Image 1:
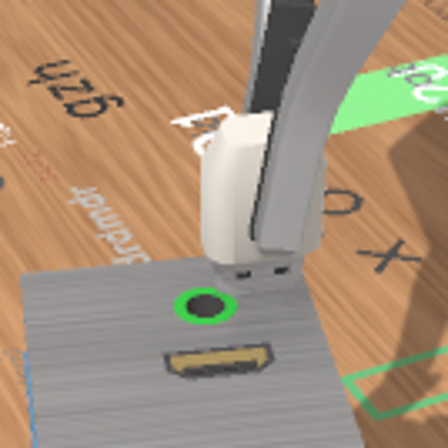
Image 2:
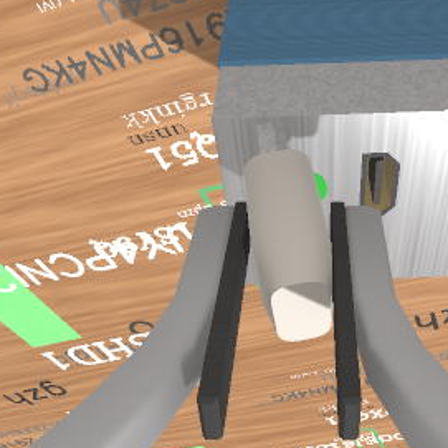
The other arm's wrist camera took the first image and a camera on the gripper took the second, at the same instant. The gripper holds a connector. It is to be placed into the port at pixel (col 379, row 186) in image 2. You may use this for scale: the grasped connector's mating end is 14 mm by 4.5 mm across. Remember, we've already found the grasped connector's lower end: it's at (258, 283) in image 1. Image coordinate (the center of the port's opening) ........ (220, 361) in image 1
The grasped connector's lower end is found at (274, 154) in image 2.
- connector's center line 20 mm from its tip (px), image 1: (262, 184)
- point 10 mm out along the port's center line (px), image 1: (219, 307)
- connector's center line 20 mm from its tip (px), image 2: (290, 247)
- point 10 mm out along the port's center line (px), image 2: (386, 229)
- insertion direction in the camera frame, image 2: [-0.03, -0.65, 0.76]
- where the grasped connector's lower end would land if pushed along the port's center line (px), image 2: (274, 152)
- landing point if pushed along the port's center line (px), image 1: (258, 285)
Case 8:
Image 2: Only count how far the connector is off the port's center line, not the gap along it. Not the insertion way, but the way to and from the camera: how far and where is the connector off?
10.2 mm too close to the camera
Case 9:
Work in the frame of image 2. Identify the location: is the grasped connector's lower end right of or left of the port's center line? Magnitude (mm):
17.7 mm left
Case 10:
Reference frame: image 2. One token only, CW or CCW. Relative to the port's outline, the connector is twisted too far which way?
CCW
